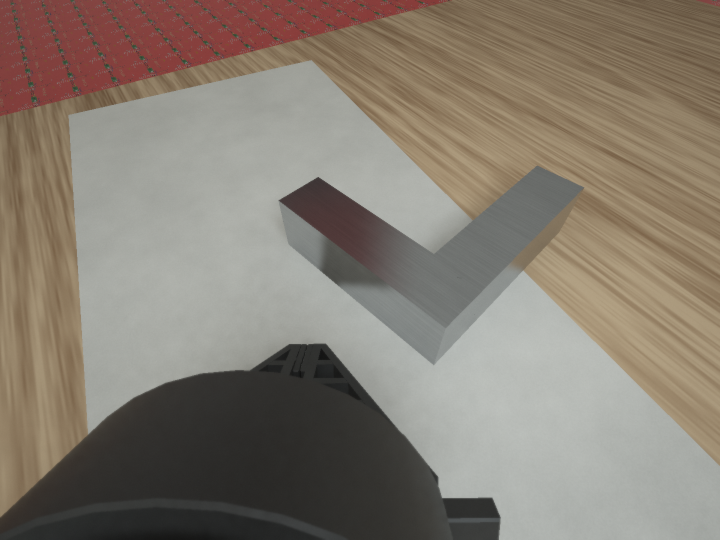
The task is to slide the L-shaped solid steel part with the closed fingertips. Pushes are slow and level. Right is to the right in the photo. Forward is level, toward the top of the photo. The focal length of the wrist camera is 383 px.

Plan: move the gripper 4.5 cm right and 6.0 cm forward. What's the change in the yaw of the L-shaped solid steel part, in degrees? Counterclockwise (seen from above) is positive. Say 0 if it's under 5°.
-8
